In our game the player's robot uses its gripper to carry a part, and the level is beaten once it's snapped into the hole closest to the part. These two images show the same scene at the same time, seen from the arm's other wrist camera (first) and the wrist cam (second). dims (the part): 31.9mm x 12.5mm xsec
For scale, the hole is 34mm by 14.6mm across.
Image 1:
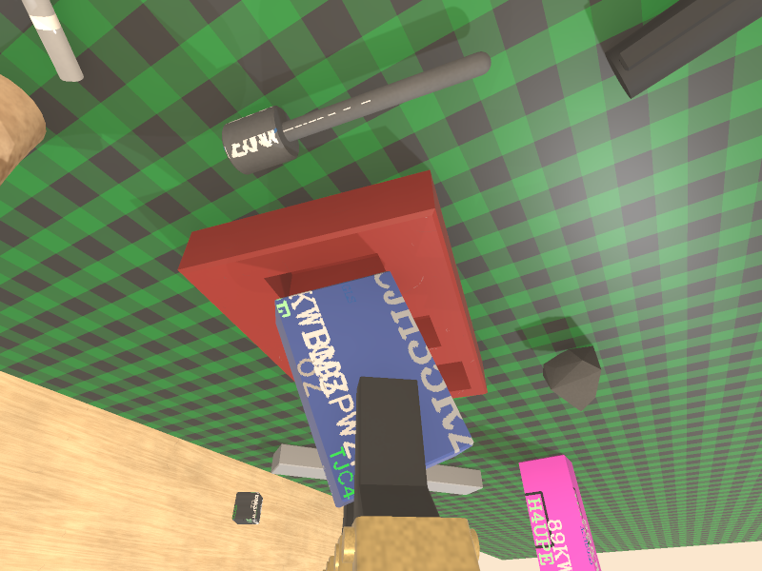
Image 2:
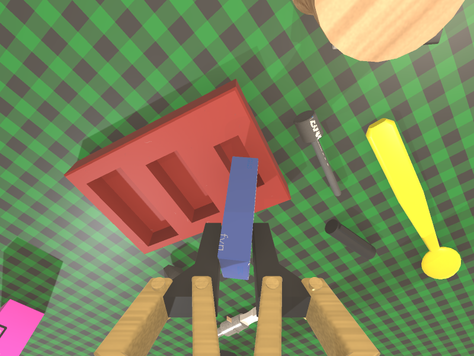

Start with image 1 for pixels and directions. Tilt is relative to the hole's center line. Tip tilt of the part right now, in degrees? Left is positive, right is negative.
+23.3°
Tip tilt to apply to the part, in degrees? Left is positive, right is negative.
-23.3°
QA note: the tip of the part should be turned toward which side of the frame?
Right
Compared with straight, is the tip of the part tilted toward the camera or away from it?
The tip is tilted 7.3° toward the camera.
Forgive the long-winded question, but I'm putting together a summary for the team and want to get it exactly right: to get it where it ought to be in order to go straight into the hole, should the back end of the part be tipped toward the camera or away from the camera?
Toward
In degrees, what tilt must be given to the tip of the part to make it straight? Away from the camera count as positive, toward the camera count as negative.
+7.3°
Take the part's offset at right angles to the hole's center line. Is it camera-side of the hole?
Yes.
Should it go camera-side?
No.
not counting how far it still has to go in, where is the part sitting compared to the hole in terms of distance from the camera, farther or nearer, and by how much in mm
nearer, 3 mm
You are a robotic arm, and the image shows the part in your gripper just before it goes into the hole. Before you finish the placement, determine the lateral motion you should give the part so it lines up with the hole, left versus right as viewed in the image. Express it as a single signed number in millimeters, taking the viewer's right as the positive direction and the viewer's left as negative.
-1 mm
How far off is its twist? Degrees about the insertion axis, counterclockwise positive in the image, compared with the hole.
-26.7
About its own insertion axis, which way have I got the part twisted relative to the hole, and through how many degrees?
Clockwise, through 26.7 degrees.
